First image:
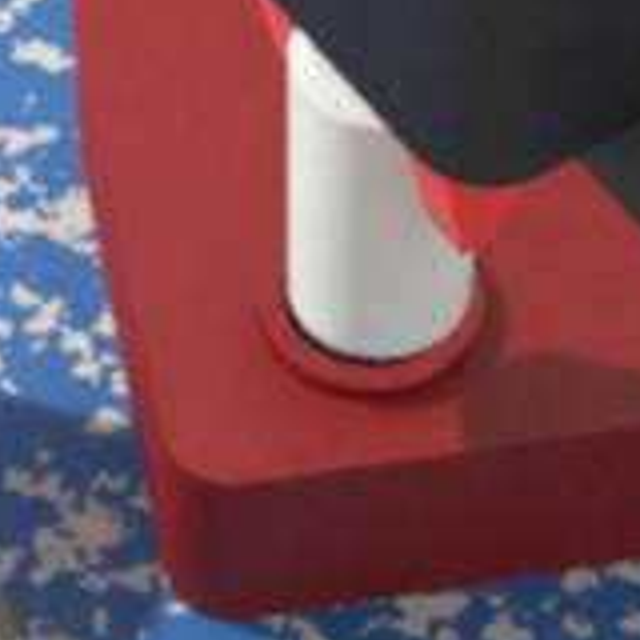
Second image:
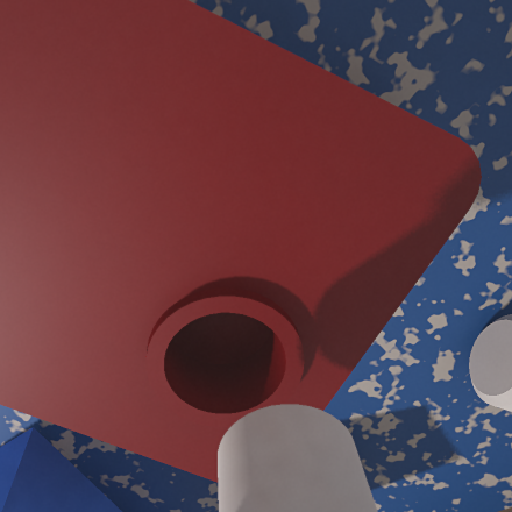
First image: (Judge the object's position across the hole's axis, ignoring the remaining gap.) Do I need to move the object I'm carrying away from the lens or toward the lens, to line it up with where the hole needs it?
I need to move it away from the lens.
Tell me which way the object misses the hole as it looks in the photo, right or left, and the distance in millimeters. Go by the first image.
Right, 1 millimeter
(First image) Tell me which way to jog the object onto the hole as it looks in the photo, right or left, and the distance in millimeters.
Left, 1 millimeter
